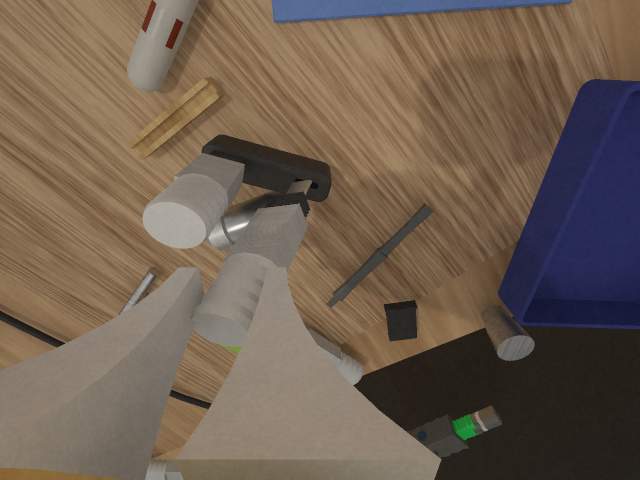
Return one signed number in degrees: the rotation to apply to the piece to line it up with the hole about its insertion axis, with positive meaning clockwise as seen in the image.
31

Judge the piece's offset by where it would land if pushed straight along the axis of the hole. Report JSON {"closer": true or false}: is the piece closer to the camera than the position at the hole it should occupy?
{"closer": true}

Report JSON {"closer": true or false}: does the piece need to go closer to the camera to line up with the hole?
{"closer": false}

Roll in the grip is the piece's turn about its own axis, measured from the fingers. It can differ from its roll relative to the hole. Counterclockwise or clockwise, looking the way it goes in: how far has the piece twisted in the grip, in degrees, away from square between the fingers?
counterclockwise, 17 degrees

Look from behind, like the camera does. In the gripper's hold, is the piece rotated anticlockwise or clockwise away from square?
It's rotated anticlockwise by 17 degrees.

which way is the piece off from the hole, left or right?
left

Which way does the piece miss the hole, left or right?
left

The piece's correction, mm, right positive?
1.9 mm

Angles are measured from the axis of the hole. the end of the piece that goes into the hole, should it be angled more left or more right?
left

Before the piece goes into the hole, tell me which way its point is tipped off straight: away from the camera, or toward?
Toward

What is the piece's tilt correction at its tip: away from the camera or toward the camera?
The tip needs 13° away from the camera.
